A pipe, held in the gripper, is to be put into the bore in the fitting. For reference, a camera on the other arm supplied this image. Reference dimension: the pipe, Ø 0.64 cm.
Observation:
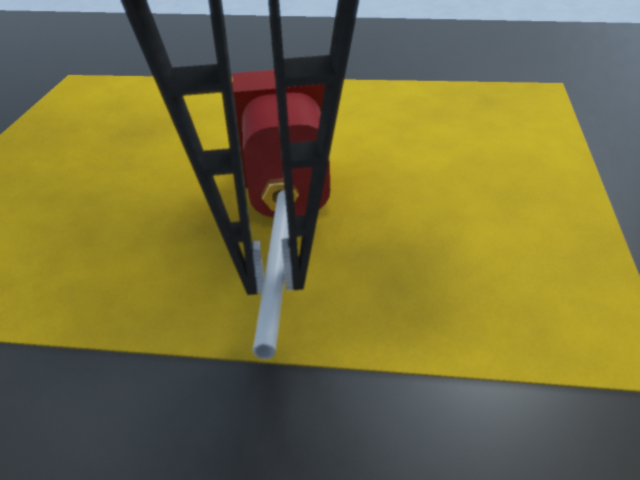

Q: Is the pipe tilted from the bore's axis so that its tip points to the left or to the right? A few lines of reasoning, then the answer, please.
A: Tip at [285, 197]
50 mm back along its center line: [274, 280]
If it were straight, that would be at [296, 279]
The difference has a component of 22.1 px to the left
At about 3.1 px/mm, that's 22.1 / 3.1 = 7.1 mm
Its tail end leans asin(7.1 / 50) = 8° that way, so its tip points to the right
Answer: Right

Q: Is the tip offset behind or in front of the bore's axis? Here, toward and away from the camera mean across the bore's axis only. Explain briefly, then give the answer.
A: Tip at [285, 197], bore at [280, 197]
Gap along the axis ≈ 5.6 mm
Pushed straight in, it lands at [284, 189]
Its miss has a component of 7.3 px toward the viewer
Scale that way ≈ 2.16 px/mm
Offset = 7.3 / 2.16 = 3.4 mm
Answer: In front

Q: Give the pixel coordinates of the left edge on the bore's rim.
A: [272, 198]

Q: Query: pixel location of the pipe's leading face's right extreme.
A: [294, 196]

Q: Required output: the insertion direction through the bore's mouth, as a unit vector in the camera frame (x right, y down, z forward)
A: [-0.11, -0.59, 0.80]

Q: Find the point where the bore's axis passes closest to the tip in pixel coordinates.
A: [281, 205]
